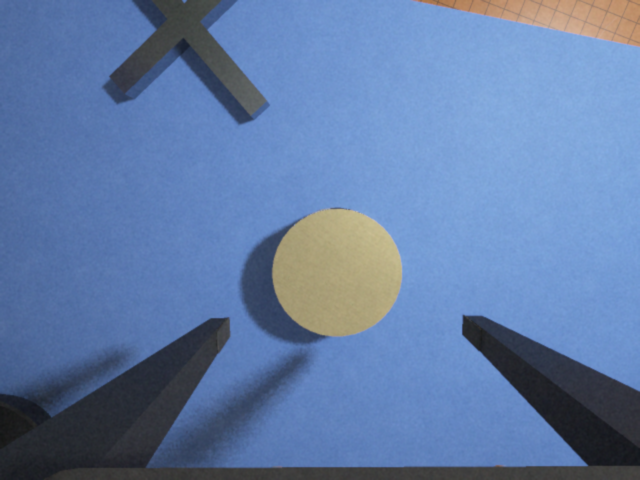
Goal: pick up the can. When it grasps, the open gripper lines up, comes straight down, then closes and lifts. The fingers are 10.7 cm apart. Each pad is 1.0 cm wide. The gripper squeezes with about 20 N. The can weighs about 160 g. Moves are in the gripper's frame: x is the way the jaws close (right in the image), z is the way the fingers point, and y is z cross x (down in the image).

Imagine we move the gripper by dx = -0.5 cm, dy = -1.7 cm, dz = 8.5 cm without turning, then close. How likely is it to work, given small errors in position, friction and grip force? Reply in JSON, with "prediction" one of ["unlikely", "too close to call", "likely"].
{"prediction": "likely"}

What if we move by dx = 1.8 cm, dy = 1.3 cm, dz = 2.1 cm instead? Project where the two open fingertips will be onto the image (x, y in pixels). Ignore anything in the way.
(276, 335) and (480, 333)

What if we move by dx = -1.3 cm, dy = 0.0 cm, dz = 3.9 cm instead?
(225, 302) and (413, 300)
